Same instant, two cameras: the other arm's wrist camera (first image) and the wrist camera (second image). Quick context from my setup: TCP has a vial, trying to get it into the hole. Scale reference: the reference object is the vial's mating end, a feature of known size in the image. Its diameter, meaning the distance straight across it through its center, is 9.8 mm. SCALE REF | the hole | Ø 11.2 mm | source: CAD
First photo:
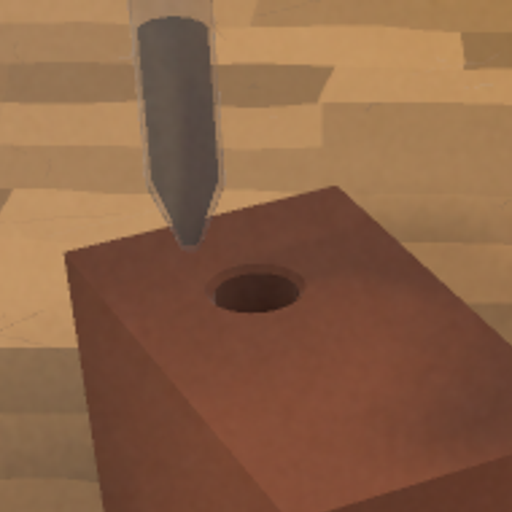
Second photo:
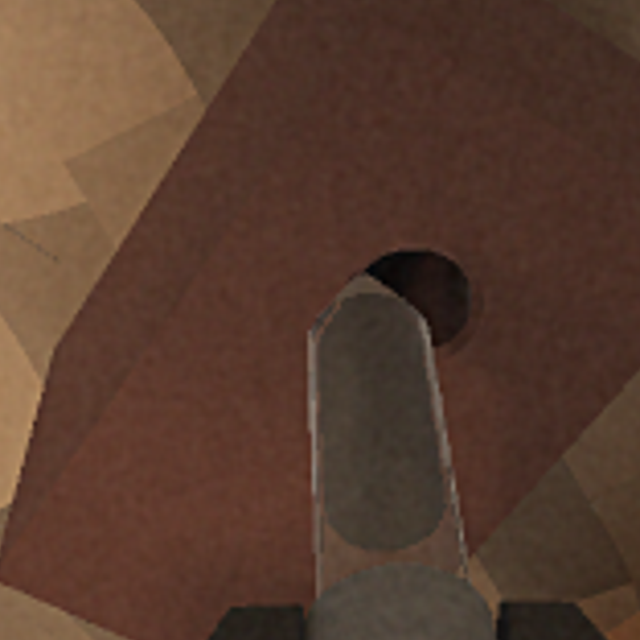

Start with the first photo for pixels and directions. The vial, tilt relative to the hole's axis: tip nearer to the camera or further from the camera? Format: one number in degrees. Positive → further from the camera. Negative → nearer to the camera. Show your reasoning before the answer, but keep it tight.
If it were straight, the vial would be seen about 62° from end-on
It's seen about 62° from end-on
Its rear end leans 62 - 62 = 0°
So: 0
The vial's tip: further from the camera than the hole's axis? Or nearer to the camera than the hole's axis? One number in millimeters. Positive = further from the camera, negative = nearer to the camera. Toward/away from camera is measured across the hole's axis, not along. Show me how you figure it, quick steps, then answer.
The first photo: tip at (190, 247), hole at (255, 287)
The second photo: tip at (363, 287), hole at (412, 307)
Let g be the gap along the axis, d the offset away from the first photo's camera, and s the offset to the right in the first photo
s ≈ -7.7 mm
In the first photo it looks 5.5 mm out along the axis: 0.88 g + 0.48 d + 0.01 s = 5.5
In the second photo it looks -3.9 mm across the axis (right is positive): 0.88 d + 0.47 s = -3.9
Solving: g = 6.5 mm, d = -0.3 mm
So: -0.3
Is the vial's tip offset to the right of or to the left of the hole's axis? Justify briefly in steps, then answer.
Tip at (190, 247), hole at (255, 287)
Gap along the axis ≈ 6.4 mm
Pushed straight in, it lands at (195, 293)
Its miss has a component of 59.8 px to the left
Scale that way ≈ 7.78 px/mm
Offset = 59.8 / 7.78 = 7.7 mm
So: Left
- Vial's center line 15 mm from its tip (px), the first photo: (181, 135)
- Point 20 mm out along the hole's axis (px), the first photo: (242, 142)
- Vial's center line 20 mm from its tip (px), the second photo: (377, 431)
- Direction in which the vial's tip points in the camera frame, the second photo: [-0.02, -0.54, 0.84]
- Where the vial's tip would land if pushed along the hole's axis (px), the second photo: (360, 250)
